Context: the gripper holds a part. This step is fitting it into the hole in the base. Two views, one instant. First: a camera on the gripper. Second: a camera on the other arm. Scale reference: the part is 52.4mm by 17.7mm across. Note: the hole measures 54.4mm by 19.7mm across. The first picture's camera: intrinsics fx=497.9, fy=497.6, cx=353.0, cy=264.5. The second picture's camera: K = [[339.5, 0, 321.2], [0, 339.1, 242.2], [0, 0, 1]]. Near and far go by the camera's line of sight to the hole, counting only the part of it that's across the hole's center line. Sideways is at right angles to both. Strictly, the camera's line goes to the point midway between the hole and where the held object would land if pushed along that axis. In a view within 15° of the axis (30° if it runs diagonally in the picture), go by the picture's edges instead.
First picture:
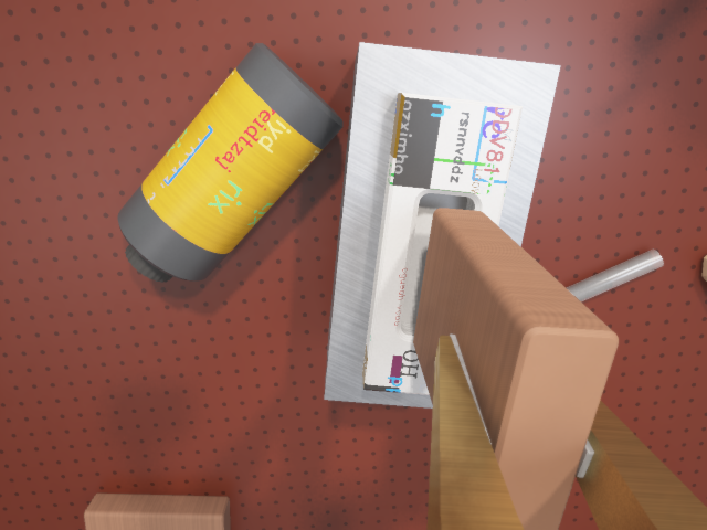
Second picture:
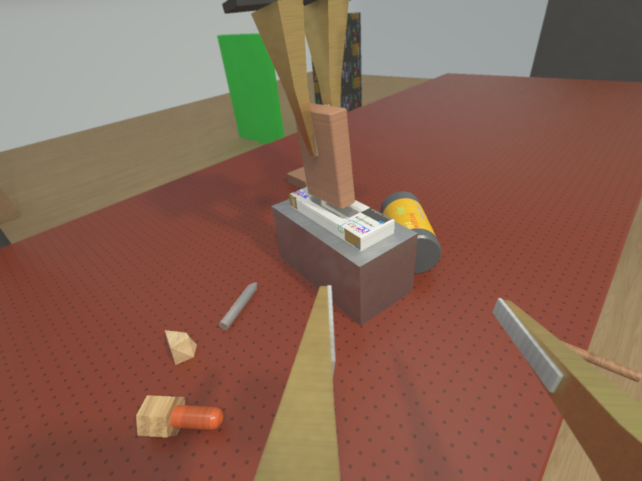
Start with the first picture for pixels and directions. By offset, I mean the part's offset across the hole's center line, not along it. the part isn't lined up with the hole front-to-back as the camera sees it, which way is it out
back, away from the camera
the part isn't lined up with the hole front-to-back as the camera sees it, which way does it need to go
forward, toward the camera
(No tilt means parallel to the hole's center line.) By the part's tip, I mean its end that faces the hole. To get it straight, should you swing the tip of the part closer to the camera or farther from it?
farther
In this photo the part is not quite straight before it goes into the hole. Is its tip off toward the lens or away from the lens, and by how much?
Toward the lens, 3.4°
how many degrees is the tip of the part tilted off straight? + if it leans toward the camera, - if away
+3.4°
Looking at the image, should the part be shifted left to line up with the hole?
Yes
